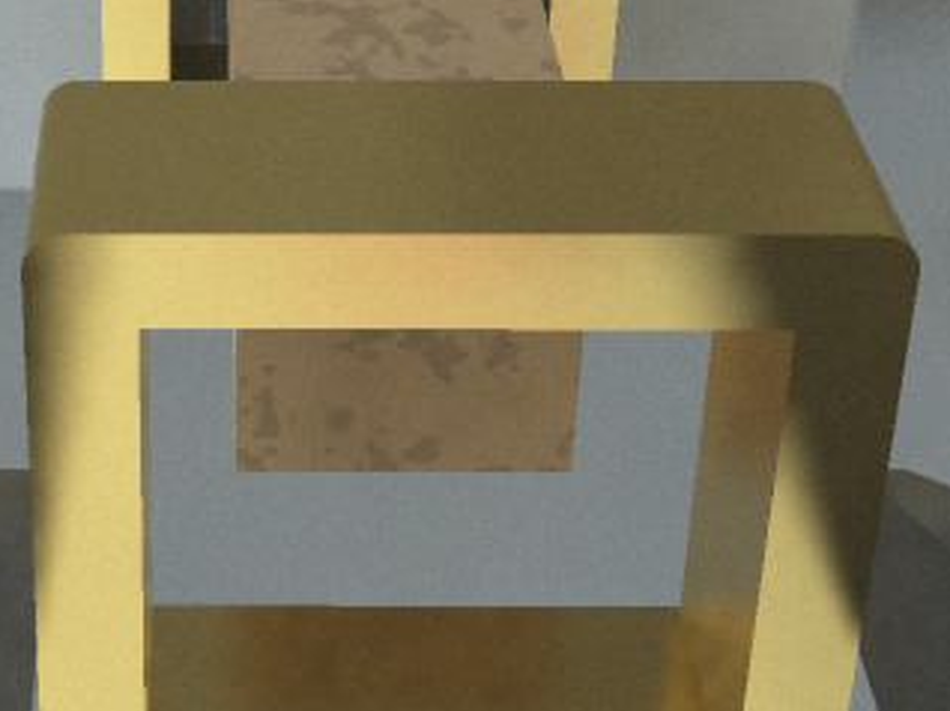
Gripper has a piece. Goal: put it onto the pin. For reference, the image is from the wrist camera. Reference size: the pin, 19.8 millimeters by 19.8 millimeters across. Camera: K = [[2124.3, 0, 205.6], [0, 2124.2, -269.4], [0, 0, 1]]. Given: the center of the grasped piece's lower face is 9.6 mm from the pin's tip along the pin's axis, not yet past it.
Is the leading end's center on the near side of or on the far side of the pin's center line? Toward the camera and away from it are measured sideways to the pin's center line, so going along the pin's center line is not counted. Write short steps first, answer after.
Leading end at (427, 396), pin at (410, 336)
Gap along the axis ≈ 9.6 mm
Pushed straight on, it lands at (410, 280)
Its miss has a component of 55.7 px to the near side
Scale that way ≈ 14.24 px/mm
Offset = 55.7 / 14.24 = 3.9 mm
Answer: near side
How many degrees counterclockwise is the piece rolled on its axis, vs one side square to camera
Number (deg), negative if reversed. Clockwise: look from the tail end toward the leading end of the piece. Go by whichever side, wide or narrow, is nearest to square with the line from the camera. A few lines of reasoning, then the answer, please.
Across its leading end, its midline runs from (52, 396) to (802, 397)
Square to the camera, that would run from (57, 439) to (804, 352)
So it's rolled about 9° clockwise
Answer: -9
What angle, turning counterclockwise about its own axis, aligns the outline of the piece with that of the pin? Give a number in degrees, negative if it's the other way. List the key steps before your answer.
Across its leading end, its midline runs from (52, 396) to (802, 397)
Matched to the pin, that would run from (52, 396) to (802, 397)
So it's rolled about 0°
Answer: 0
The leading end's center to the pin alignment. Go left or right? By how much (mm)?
0.5 mm left
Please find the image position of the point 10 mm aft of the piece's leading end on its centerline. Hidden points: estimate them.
(446, 539)
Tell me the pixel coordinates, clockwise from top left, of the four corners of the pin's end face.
(237, 192), (595, 192), (571, 471), (235, 471)
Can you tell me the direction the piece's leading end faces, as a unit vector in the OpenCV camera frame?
[0.00, -0.40, 0.92]
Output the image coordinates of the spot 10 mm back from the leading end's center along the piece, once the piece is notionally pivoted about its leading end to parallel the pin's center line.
(447, 539)
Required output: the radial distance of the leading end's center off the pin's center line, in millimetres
3.9
